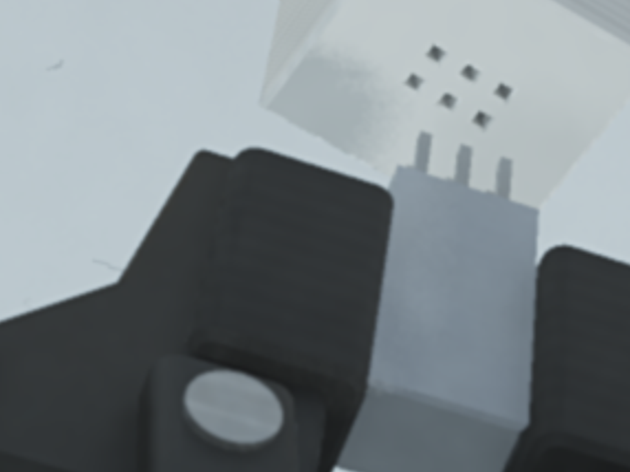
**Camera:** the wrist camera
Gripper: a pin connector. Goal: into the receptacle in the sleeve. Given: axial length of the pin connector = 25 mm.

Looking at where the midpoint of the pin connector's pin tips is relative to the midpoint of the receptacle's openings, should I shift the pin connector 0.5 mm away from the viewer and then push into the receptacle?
No. Twist the pin connector 14 degrees clockwise, as seen from its rear end. Then make that move, and guide it straight in.
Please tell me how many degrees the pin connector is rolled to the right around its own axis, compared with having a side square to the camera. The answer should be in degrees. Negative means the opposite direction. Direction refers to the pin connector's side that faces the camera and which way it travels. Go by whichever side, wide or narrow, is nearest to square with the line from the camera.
14
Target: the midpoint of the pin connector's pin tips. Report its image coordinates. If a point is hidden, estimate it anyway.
(457, 166)
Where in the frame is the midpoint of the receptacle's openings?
(458, 88)
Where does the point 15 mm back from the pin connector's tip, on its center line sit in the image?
(440, 322)
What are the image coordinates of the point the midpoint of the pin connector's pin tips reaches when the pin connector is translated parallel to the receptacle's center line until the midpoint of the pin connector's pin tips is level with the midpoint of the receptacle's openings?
(463, 81)
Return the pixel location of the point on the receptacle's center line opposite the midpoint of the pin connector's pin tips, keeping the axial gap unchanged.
(452, 173)
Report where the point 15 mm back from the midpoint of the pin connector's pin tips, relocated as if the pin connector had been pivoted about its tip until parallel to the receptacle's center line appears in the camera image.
(446, 325)
